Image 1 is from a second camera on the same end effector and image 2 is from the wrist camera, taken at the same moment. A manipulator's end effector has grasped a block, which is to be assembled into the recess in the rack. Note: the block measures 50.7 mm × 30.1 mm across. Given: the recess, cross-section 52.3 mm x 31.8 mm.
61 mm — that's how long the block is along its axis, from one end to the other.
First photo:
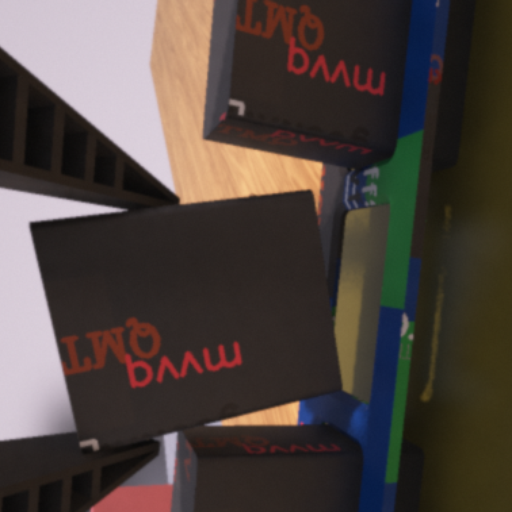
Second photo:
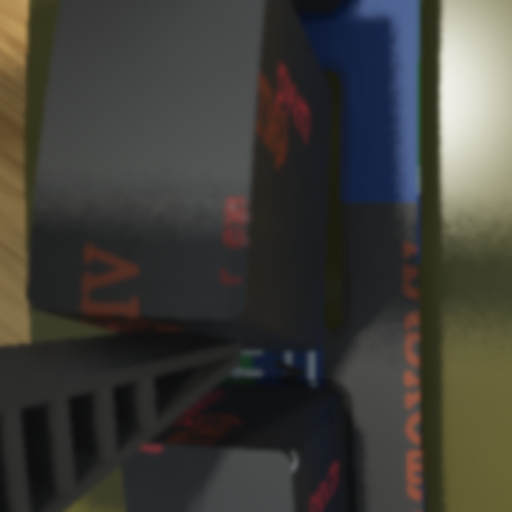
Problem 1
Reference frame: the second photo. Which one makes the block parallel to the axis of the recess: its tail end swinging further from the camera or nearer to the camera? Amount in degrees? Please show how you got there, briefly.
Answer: Leading end at (248, 214)
50 mm back along its center line: (168, 142)
If it were straight, that would be at (149, 236)
The difference has a component of 32.6 px nearer to the camera
At about 6.54 px/mm, that's 32.6 / 6.54 = 5.0 mm
Its tail end leans asin(5.0 / 50) = 6° that way, so its leading end points further from the camera
Answer: Further, 6°
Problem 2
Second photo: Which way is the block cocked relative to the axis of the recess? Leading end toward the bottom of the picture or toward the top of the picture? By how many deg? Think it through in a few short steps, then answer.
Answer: Leading end at (248, 214)
50 mm back along its center line: (168, 142)
If it were straight, that would be at (149, 236)
The difference has a component of 88.2 px toward the top of the picture
At about 7.18 px/mm, that's 88.2 / 7.18 = 12.3 mm
Its tail end leans asin(12.3 / 50) = 14° that way, so its leading end points toward the bottom of the picture
Answer: Down, 14°
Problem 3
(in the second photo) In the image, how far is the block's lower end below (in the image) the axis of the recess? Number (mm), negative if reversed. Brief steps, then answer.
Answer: Leading end at (248, 214), recess at (261, 201)
Gap along the axis ≈ 11.8 mm
Pushed straight in, it lands at (265, 210)
Its miss has a component of 9.9 px toward the bottom of the picture
Scale that way ≈ 5.06 px/mm
Offset = 9.9 / 5.06 = 2.0 mm
Answer: 2.0
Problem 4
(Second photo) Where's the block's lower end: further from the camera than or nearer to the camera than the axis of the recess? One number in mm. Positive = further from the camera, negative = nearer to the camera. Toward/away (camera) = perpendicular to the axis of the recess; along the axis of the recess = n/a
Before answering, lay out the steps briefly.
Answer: The second photo: leading end at (248, 214), recess at (261, 201)
The first photo: leading end at (309, 290), recess at (350, 300)
Let g be the gap along the axis, d the offset away from the second photo's camera, and s the offset downward in the second photo
s ≈ 1.9 mm
In the second photo it looks 2.9 mm out along the axis: 0.27 g + 0.96 d - 0.02 s = 2.9
In the first photo it looks 11.0 mm out along the axis: 0.91 g - 0.42 d + 0.08 s = 11.0
Solving: g = 11.8 mm, d = -0.3 mm
Answer: -0.3
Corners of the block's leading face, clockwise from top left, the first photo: (279, 199), (313, 187), (343, 392), (307, 371)
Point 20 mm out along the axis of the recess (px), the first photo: (280, 294)
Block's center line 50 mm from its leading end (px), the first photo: (111, 326)
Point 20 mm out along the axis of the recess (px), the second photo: (231, 206)
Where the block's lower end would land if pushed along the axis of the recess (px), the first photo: (349, 294)
